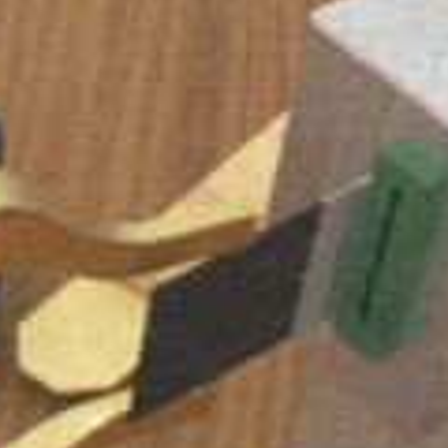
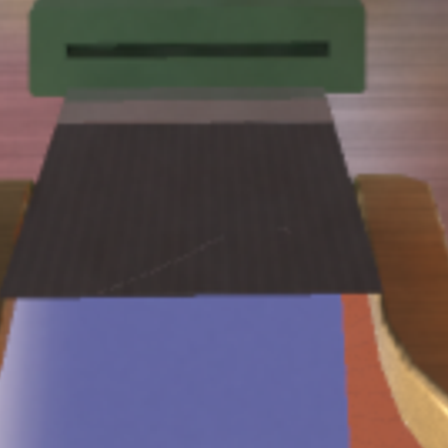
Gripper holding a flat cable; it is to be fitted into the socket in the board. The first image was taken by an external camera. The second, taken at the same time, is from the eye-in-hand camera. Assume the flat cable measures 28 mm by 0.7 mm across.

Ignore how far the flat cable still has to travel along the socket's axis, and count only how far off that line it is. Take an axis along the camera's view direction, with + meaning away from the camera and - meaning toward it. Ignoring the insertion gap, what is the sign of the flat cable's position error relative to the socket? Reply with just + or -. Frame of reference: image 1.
+
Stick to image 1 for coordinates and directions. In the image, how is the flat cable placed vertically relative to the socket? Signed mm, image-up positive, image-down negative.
+3.6 mm
